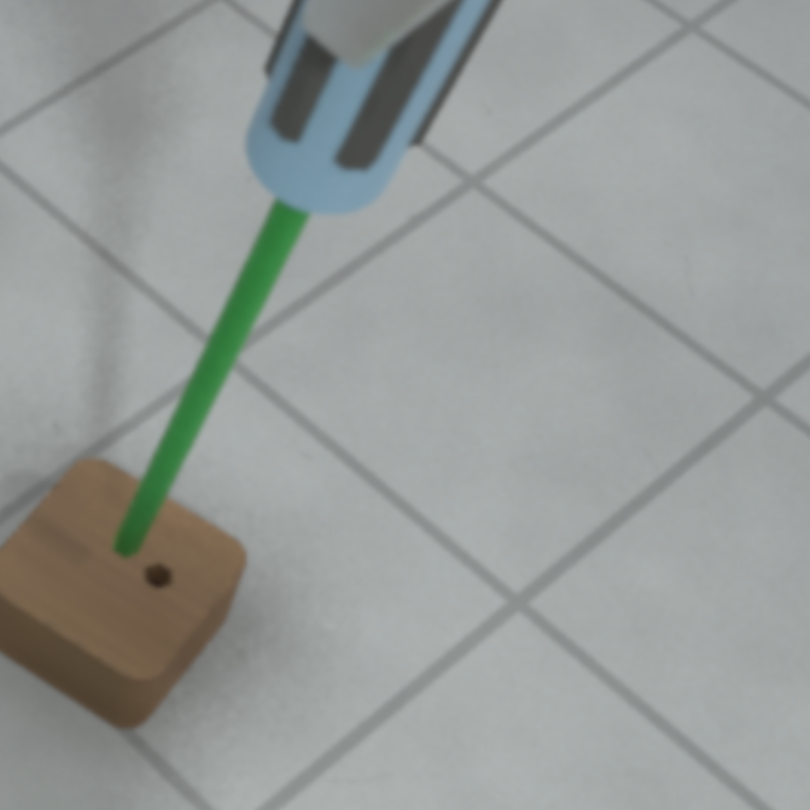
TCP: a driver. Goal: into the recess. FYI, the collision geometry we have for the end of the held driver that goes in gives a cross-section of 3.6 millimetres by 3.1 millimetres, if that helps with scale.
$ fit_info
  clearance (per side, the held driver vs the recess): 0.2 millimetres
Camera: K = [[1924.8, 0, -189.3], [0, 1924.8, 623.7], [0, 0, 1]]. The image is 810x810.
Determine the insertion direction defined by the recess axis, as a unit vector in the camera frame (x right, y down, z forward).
[0.00, 0.52, 0.86]
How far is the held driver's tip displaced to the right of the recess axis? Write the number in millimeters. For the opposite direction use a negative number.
-4.9
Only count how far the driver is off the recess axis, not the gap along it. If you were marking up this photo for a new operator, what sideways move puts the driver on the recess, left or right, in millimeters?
Right, 4.9 mm
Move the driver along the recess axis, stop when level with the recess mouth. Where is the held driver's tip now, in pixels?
(116, 580)
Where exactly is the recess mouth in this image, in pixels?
(158, 575)
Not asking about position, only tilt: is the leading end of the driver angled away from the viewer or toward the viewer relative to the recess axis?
Away
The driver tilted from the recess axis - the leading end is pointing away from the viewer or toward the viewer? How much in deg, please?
Away, 6°
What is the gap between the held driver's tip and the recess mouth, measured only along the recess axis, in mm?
7.9 mm
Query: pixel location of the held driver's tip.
(125, 546)
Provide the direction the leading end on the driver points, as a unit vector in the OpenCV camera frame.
[-0.06, 0.39, 0.92]
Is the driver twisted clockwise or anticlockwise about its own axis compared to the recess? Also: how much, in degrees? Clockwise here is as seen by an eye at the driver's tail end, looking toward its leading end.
Unclear from this view: somewhere between 19° clockwise and 12° anticlockwise. A closer look or another angle would help.
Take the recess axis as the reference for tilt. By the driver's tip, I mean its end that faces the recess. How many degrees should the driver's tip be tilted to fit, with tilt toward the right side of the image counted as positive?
6°
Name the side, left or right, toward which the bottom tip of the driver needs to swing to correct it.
right
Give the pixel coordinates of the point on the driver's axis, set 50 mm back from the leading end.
(232, 329)
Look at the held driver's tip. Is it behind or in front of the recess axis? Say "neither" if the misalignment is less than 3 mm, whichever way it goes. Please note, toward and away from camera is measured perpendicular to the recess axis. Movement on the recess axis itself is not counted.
neither
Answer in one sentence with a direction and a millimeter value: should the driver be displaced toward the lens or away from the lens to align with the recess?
It should be displaced 2.3 mm away from the lens.
